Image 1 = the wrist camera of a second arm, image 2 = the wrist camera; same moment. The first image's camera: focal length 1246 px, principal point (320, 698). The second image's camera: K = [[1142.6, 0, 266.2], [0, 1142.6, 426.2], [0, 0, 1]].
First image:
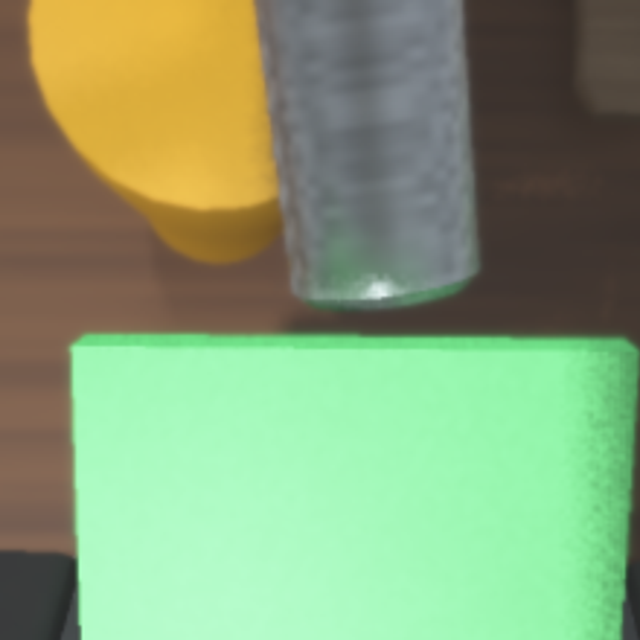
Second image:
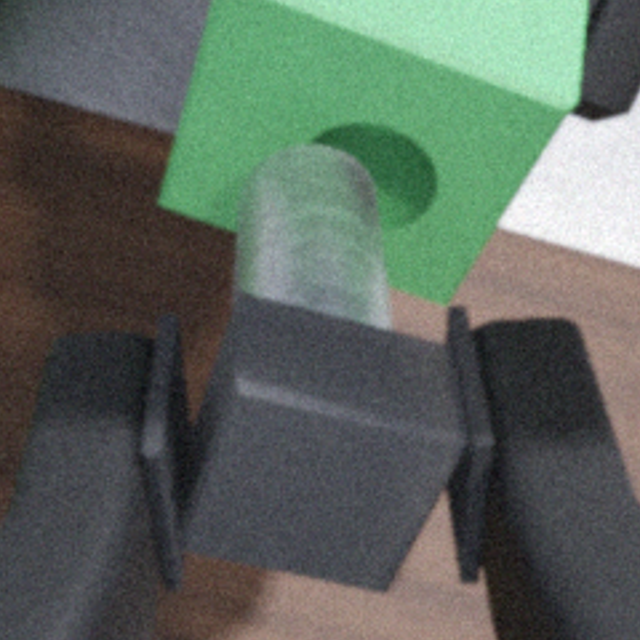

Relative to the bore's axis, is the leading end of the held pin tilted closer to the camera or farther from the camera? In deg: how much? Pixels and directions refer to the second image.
farther, 15°
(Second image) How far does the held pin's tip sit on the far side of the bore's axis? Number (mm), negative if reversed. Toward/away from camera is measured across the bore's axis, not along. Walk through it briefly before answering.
The second image: leading end at (308, 203), bore at (367, 179)
The first image: leading end at (386, 291), bore at (317, 349)
Let g be the gap along the axis, d the offset away from the second image's camera, and s the offset to the right in the second image
s ≈ -4.5 mm
In the second image it looks 3.2 mm out along the axis: 0.67 g + 0.74 d + 0.02 s = 3.2
In the first image it looks 3.7 mm out along the axis: 1.0 g - 0.05 d = 3.7
Solving: g = 3.8 mm, d = 1.0 mm
So: 1.0
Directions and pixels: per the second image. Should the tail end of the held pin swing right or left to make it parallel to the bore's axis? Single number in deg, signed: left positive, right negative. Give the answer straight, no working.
9
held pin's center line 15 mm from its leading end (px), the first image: (360, 30)
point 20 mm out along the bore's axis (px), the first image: (321, 7)
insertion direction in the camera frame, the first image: [-0.01, 0.98, 0.22]
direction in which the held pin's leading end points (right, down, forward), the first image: [0.13, 0.87, 0.47]
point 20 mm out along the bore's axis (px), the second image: (325, 349)
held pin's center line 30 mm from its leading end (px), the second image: (314, 428)
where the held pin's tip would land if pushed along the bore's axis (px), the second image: (316, 174)
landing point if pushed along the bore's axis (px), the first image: (385, 351)
